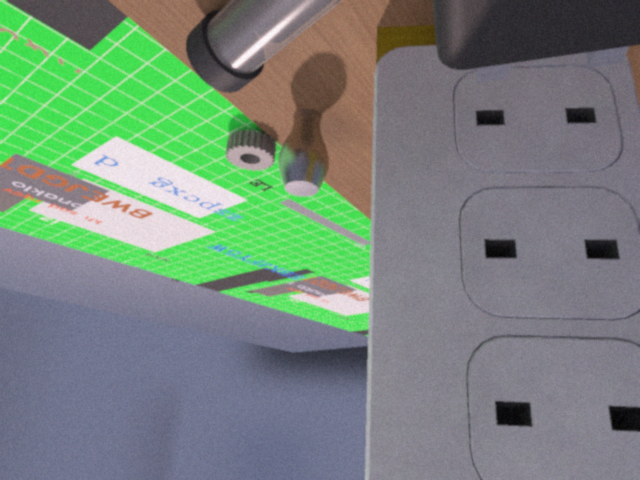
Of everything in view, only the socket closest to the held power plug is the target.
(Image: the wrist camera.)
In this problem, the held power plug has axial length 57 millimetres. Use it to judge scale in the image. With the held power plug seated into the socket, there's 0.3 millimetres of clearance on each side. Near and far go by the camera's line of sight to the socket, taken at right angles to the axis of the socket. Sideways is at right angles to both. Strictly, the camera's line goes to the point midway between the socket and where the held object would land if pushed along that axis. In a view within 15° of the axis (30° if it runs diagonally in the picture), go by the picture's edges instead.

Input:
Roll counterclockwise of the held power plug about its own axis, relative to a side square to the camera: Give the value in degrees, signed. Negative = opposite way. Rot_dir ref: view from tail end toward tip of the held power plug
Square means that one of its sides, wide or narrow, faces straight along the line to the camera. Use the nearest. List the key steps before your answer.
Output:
Across its tip, its midline runs from [477, 76] to [619, 56]
Square to the camera, that would run from [478, 62] to [620, 72]
So it's rolled about 16° counterclockwise
So: 16

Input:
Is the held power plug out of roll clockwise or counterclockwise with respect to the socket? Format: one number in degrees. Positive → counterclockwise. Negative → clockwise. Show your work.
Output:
Across its tip, its midline runs from [477, 76] to [619, 56]
Matched to the socket, that would run from [477, 75] to [620, 58]
So it's rolled about 2° counterclockwise
So: 2

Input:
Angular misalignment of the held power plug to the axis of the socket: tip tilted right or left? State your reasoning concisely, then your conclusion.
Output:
Tip at [546, 67]
10 mm back along its center line: [553, 31]
If it were straight, that would be at [560, 31]
The difference has a component of 6.8 px left
At about 5.37 px/mm, that's 6.8 / 5.37 = 1.3 mm
Its tail end leans asin(1.3 / 10) = 7° that way, so its tip points right
So: right

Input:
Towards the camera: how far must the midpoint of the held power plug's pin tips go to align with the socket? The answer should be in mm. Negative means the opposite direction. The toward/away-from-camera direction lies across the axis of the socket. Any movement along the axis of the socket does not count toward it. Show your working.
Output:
Tip at [546, 67], socket at [534, 116]
Gap along the axis ≈ 21.7 mm
Pushed straight in, it lands at [522, 126]
Its miss has a component of 12.9 px towards the camera
Scale that way ≈ 3.36 px/mm
Offset = 12.9 / 3.36 = 3.8 mm
So: -3.8

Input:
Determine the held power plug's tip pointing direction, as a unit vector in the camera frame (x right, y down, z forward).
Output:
[0.24, 0.38, 0.89]
